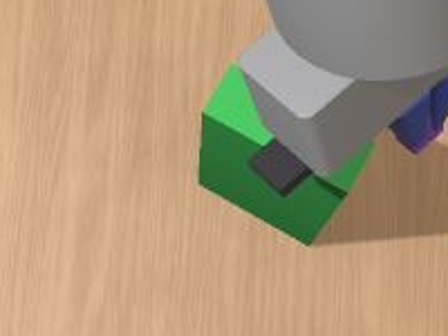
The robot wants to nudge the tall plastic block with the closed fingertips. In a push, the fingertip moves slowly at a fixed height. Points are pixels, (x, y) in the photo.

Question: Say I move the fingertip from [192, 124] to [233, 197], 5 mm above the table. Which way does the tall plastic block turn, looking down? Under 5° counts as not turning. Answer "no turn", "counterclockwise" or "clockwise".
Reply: counterclockwise
